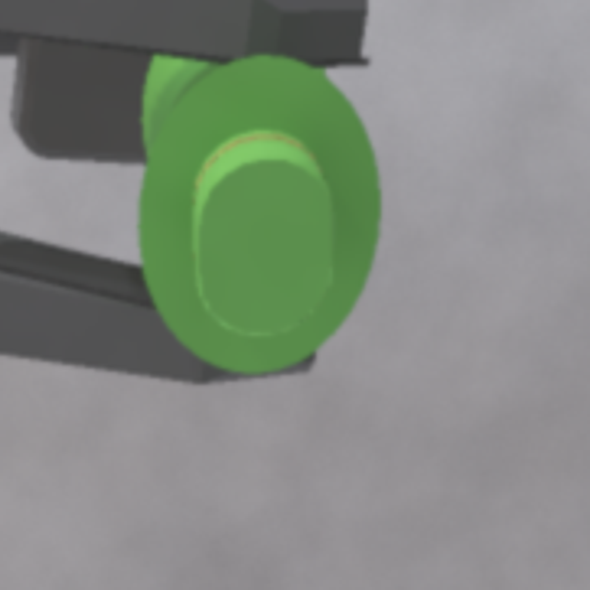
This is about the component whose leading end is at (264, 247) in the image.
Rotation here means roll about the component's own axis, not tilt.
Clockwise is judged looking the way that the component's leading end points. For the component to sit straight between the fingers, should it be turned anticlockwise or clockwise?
Anticlockwise
